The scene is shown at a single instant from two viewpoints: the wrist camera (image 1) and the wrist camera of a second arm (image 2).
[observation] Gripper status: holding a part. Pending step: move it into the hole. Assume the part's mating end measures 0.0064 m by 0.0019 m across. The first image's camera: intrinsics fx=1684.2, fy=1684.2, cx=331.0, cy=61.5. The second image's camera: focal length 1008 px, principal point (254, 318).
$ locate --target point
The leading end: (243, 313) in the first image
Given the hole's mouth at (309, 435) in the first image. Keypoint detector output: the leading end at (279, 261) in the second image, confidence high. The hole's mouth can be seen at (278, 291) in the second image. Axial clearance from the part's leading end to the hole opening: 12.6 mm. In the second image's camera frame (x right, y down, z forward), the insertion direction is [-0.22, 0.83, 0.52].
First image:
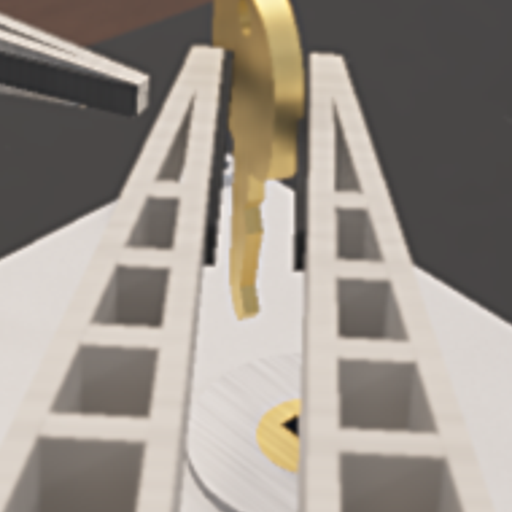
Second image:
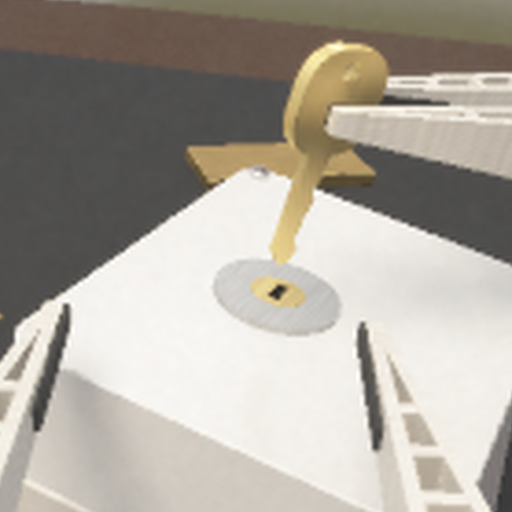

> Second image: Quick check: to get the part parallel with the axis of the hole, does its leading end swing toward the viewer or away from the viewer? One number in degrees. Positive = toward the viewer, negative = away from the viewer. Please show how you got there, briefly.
Leading end at (279, 261)
30 mm back along its center line: (327, 126)
If it were straight, that would be at (316, 125)
The difference has a component of 2.3 px away from the viewer
At about 1.82 px/mm, that's 2.3 / 1.82 = 1.3 mm
Its tail end leans asin(1.3 / 30) = 2° that way, so its leading end points toward the viewer
Answer: -2
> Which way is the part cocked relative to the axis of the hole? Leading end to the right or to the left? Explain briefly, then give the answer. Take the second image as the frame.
Leading end at (279, 261)
30 mm back along its center line: (327, 126)
If it were straight, that would be at (316, 125)
The difference has a component of 11.1 px to the right
At about 5.33 px/mm, that's 11.1 / 5.33 = 2.1 mm
Its tail end leans asin(2.1 / 30) = 4° that way, so its leading end points to the left
Answer: left
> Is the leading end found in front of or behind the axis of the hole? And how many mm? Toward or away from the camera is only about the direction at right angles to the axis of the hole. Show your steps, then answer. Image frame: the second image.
The second image: leading end at (279, 261), hole at (278, 291)
The first image: leading end at (243, 313), hole at (309, 435)
Let g be the gap along the axis, d the offset away from the second image's camera, and s the offset to the right in the second image
s ≈ -1.5 mm
In the second image it looks 6.0 mm out along the axis: 0.87 g + 0.49 d = 6.0
In the first image it looks -8.6 mm across the axis (right is positive): 0.9 d - 0.43 s = -8.6
Solving: g = 12.7 mm, d = -10.3 mm
Answer: in front, 10.3 mm
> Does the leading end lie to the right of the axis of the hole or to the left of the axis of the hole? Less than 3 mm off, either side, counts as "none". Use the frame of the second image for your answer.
none
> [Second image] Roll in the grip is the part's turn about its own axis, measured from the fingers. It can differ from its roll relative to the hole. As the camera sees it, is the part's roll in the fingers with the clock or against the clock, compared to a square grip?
against the clock
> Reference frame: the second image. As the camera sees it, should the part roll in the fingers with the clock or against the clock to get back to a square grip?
with the clock
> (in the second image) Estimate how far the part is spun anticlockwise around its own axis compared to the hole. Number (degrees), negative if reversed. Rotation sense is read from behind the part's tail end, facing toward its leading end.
-27
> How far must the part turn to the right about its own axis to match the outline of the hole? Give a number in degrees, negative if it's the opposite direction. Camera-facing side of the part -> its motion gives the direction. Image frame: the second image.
27
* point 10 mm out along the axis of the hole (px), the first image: (314, 370)
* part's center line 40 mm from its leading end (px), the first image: (257, 27)
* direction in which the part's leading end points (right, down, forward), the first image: [-0.07, 0.81, 0.59]
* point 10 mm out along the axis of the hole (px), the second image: (289, 252)
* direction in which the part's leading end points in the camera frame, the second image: [-0.29, 0.83, 0.48]
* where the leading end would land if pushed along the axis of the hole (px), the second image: (265, 313)
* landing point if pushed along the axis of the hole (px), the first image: (239, 395)
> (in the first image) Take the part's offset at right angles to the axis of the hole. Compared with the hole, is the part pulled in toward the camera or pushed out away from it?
Pushed out
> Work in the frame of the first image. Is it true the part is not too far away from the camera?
No
